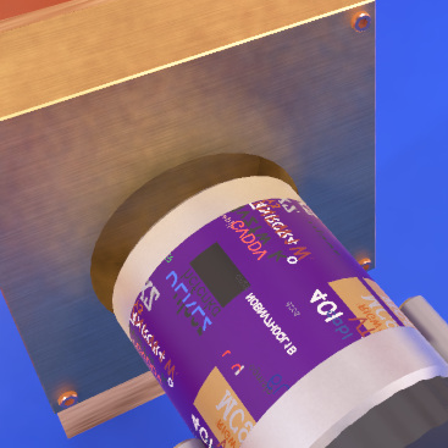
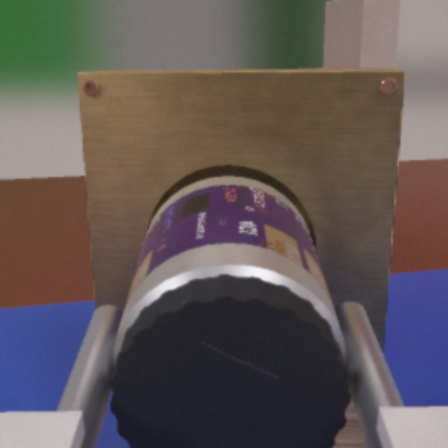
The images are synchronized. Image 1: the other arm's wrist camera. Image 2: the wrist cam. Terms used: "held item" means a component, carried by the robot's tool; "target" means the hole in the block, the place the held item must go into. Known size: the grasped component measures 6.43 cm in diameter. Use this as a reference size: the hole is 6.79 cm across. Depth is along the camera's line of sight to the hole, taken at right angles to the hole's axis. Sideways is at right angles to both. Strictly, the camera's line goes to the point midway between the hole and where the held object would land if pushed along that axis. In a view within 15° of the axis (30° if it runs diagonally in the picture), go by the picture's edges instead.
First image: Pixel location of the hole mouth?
(201, 243)

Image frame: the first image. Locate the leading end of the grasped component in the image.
(208, 254)

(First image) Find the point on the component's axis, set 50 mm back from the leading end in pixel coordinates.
(302, 375)

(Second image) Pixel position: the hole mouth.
(229, 251)

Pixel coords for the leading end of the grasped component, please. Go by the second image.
(228, 255)

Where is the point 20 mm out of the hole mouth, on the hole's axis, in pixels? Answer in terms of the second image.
(223, 267)

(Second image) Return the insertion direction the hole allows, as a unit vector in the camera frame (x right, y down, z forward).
[0.12, -0.31, 0.94]

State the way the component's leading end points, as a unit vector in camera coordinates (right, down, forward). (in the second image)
[0.00, -0.43, 0.90]

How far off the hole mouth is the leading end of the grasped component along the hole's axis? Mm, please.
5 mm

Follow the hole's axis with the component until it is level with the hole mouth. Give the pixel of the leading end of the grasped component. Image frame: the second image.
(229, 251)

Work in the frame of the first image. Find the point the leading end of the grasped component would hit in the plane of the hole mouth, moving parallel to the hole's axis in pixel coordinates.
(201, 243)

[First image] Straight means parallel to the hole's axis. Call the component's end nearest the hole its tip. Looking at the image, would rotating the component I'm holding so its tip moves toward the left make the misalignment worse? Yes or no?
Yes

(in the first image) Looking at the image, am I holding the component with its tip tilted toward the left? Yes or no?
Yes

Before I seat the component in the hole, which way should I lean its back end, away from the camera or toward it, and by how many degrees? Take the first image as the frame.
Toward the camera, by 8.5 degrees.
